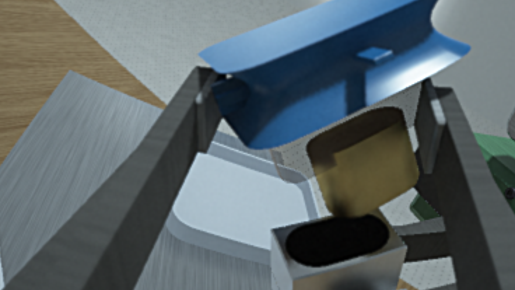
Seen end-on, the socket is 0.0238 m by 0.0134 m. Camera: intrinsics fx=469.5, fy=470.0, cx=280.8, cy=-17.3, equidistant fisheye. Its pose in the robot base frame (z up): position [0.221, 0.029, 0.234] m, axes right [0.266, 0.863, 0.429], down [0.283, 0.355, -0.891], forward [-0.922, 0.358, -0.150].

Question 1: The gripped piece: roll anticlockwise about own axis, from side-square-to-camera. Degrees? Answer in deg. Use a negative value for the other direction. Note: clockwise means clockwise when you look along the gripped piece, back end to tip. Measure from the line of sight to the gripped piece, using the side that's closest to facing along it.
21

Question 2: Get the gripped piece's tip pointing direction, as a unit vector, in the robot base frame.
[0.28, 0.63, -0.72]

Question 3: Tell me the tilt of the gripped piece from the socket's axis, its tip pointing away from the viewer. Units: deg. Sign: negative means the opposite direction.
-8

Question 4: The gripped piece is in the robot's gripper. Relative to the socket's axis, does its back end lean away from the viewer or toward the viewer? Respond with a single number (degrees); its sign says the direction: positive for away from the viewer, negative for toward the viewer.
8

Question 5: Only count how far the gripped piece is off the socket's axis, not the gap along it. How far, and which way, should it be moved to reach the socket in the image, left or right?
6.7 mm left

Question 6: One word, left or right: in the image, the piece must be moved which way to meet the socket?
left

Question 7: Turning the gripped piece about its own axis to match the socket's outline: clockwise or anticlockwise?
clockwise

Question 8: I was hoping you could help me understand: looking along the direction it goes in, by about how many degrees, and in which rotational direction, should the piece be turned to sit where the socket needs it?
4° clockwise

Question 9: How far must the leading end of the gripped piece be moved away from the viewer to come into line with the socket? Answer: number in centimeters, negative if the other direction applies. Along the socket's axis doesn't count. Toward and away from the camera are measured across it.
-1.19

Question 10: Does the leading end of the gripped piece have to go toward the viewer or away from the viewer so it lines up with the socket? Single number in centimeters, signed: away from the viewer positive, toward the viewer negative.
-1.19

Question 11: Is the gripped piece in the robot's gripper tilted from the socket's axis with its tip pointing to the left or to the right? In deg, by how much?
right, 20°

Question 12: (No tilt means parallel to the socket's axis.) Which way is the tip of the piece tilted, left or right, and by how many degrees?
Right, 20 degrees

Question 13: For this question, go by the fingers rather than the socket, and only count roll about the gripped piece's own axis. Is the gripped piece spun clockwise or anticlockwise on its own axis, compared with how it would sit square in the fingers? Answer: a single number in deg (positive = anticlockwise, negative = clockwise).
26

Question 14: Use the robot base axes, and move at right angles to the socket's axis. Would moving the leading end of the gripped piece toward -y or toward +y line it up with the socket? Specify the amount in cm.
-y, 1.03 cm

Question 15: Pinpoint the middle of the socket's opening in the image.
[338, 238]

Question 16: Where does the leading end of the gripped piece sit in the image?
[374, 192]

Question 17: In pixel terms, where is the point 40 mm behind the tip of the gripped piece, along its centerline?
[325, 34]

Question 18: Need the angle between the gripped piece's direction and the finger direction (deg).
98°

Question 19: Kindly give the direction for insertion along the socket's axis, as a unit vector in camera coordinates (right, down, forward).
[0.00, 0.96, 0.29]

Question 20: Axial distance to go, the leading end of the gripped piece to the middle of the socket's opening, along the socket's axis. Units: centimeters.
0.44 cm

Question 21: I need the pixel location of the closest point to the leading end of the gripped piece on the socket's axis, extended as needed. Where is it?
[339, 225]

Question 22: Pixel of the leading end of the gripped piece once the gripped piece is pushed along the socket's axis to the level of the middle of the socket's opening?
[372, 205]
